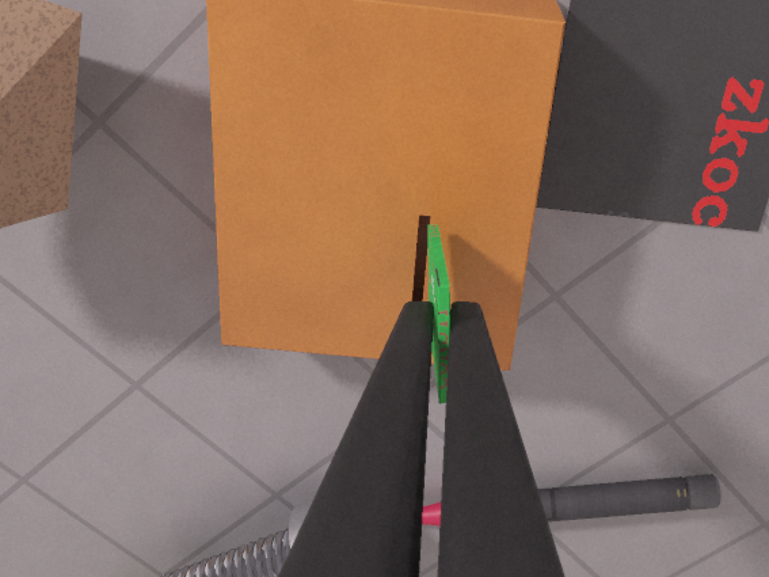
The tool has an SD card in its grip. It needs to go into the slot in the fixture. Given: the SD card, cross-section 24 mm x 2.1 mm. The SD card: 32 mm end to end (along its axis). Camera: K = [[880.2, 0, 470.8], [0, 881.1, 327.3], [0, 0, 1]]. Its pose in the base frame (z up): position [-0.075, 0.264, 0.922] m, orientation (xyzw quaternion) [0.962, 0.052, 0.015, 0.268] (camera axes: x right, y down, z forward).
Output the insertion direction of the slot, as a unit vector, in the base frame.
[0.00, 0.00, -1.00]
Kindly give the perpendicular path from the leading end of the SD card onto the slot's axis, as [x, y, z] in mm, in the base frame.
[-3.0, 0.1, 0.0]
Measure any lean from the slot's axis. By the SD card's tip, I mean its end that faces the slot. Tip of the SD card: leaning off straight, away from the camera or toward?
Away
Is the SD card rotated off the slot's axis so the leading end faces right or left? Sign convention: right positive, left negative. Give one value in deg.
-5
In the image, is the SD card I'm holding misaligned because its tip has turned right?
No
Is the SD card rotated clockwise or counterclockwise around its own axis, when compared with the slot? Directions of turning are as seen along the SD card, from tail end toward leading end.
Counterclockwise
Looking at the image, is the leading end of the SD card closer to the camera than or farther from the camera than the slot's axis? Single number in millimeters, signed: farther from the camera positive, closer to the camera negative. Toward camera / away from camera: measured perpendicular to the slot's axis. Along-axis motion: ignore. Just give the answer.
0.1
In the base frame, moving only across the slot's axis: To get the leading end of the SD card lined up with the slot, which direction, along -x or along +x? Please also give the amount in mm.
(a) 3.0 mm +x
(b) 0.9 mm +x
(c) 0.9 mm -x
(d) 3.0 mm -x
d
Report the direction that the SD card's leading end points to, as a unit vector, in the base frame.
[-0.09, -0.09, -0.99]
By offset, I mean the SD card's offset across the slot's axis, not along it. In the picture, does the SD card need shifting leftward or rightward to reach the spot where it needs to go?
It needs shifting leftward.
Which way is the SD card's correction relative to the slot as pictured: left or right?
Left
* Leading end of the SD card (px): (433,277)
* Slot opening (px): (420,266)
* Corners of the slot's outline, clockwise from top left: (419,215), (430,216), (421,315), (410,314)
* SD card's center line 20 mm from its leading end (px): (439,318)
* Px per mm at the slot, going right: 4.6
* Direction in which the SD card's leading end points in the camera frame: [-0.10, -0.44, 0.89]
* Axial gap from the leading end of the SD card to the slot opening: 4.2 mm
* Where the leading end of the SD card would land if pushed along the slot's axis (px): (434,268)
